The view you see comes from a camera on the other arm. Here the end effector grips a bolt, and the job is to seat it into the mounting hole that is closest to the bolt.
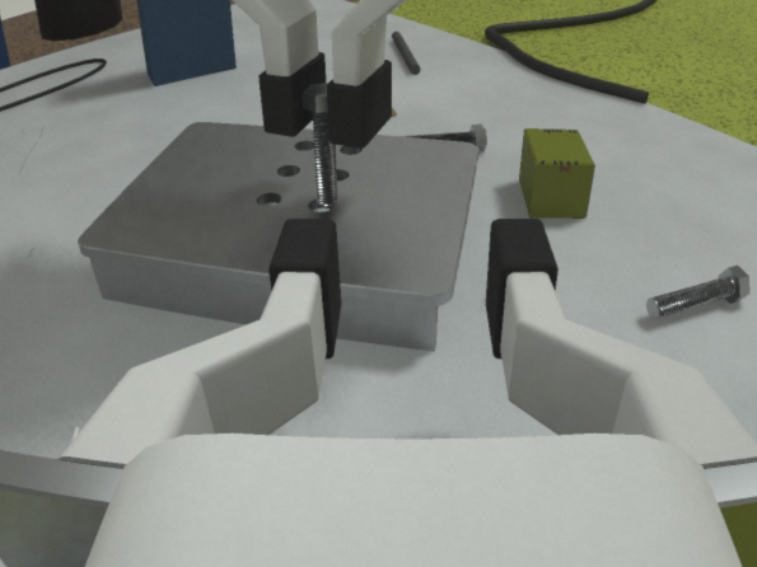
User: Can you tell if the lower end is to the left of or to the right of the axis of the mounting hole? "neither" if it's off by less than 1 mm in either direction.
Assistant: right
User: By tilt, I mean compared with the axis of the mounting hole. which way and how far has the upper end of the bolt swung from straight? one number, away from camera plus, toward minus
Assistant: +3°
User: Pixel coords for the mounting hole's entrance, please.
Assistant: (321, 204)
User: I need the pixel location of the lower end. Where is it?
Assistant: (327, 201)
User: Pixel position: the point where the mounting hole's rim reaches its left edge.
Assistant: (308, 205)
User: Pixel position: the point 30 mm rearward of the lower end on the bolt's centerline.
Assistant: (322, 100)
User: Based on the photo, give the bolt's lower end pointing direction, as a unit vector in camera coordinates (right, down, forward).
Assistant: [-0.02, 0.88, 0.48]
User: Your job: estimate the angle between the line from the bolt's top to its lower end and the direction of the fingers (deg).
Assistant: 4 degrees
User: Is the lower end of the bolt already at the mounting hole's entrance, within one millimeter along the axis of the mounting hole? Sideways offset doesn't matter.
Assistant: yes
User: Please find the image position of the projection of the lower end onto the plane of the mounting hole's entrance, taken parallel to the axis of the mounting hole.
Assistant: (327, 202)
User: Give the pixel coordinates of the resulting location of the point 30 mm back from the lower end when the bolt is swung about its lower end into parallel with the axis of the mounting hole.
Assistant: (321, 102)
